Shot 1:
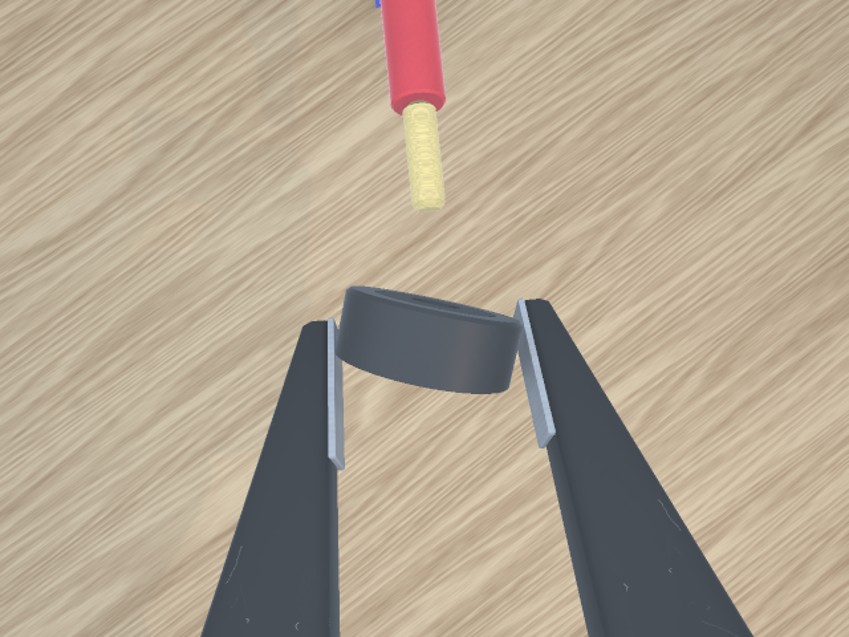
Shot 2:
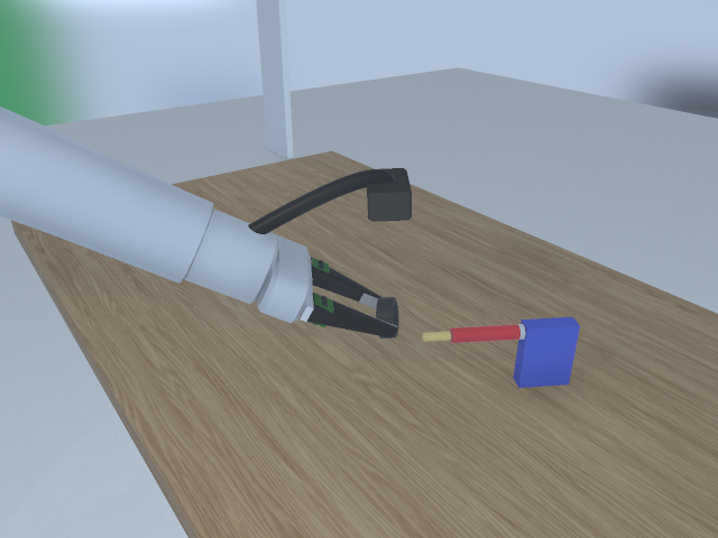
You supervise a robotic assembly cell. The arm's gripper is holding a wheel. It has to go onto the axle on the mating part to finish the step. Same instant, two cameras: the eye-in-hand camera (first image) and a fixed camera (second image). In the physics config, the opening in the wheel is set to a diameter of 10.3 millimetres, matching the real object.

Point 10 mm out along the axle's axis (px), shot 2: [411, 337]
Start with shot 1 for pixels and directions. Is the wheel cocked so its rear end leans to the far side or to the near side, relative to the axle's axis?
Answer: Far side
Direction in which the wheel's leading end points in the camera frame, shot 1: [0.20, -0.97, -0.10]
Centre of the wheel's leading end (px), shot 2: [395, 317]
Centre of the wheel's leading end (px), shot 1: [435, 303]
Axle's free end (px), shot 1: [429, 209]
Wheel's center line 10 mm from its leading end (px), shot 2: [384, 317]
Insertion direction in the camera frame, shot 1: [-0.10, -0.99, 0.04]
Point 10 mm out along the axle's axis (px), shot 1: [433, 249]
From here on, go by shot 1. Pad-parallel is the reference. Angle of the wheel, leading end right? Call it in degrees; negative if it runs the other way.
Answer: +17
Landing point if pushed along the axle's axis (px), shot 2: [422, 316]
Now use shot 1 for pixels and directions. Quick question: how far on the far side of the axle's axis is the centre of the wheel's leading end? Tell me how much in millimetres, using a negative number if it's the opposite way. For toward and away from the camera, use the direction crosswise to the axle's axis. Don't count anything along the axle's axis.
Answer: -21.0
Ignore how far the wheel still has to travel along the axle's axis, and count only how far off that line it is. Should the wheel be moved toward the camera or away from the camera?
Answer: away from the camera
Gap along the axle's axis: 24.8 mm
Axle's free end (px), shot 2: [422, 337]
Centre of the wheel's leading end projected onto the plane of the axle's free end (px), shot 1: [423, 183]
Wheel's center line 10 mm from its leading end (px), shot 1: [425, 350]
